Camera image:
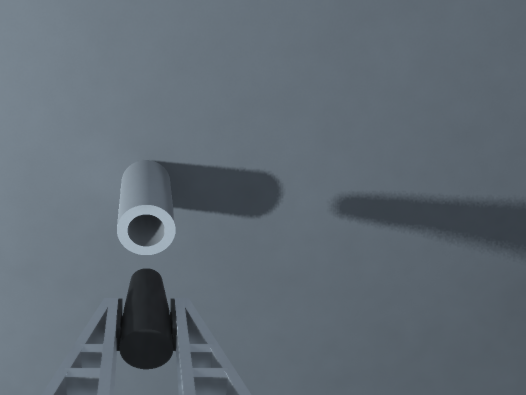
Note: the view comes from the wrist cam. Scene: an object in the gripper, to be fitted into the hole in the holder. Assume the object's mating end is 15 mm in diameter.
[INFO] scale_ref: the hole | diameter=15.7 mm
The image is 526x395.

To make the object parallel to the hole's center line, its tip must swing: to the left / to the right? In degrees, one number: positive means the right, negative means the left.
0
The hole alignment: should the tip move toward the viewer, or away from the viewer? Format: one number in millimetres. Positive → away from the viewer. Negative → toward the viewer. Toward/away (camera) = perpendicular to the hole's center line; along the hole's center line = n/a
0
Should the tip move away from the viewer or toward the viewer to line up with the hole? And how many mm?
0 mm
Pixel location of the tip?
(146, 281)
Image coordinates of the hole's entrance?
(146, 230)
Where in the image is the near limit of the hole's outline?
(146, 214)
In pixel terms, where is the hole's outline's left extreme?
(127, 230)
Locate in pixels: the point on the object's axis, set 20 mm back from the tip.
(146, 320)
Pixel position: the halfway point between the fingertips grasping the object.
(146, 308)
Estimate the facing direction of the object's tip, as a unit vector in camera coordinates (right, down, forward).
[0.00, -0.45, 0.89]
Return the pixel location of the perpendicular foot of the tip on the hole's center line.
(146, 280)
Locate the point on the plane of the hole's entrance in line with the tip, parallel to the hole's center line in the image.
(146, 231)
